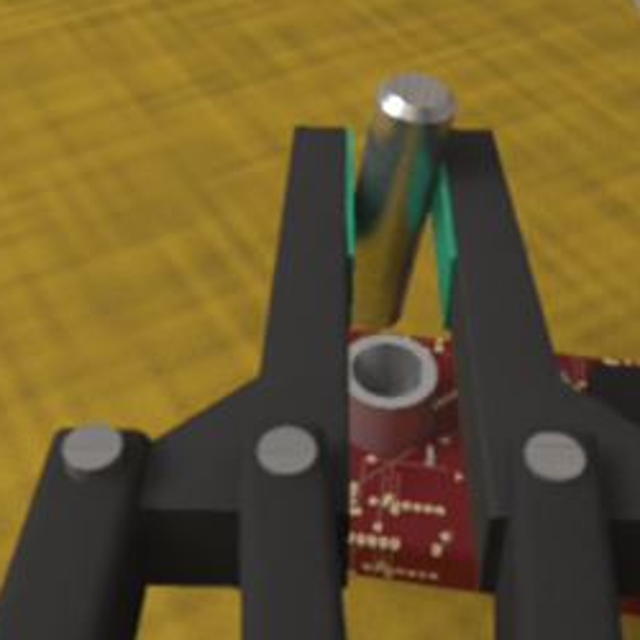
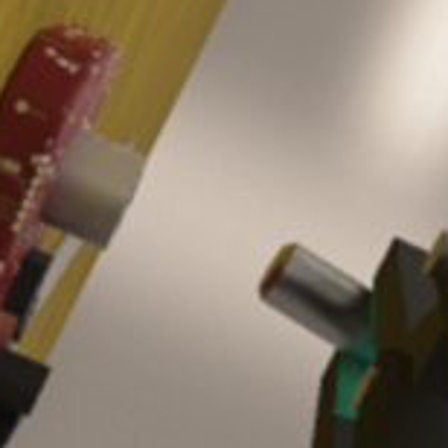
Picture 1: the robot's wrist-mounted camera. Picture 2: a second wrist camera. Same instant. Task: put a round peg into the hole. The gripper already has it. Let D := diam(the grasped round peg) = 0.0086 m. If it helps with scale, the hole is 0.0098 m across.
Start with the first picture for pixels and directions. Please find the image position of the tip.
(365, 310)
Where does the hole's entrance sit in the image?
(387, 369)
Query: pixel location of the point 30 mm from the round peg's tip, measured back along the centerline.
(414, 106)
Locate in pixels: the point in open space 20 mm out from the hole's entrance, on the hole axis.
(395, 257)
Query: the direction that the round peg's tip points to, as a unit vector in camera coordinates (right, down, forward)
[-0.14, 0.81, 0.57]
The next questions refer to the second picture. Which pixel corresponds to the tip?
(271, 266)
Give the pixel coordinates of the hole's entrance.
(127, 205)
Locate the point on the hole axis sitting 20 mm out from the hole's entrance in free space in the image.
(268, 271)
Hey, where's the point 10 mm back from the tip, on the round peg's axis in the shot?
(338, 309)
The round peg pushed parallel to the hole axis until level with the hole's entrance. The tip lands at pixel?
(126, 199)
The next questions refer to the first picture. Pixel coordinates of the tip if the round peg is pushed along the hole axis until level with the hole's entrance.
(360, 420)
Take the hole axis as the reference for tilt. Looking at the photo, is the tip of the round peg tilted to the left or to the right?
To the left.
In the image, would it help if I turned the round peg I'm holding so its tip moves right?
Yes
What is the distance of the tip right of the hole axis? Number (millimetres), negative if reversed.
-3
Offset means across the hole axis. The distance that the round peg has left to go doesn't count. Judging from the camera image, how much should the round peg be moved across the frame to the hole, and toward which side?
3 mm toward the right
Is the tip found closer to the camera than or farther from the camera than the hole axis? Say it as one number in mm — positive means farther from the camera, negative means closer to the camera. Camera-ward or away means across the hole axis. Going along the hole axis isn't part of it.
-9
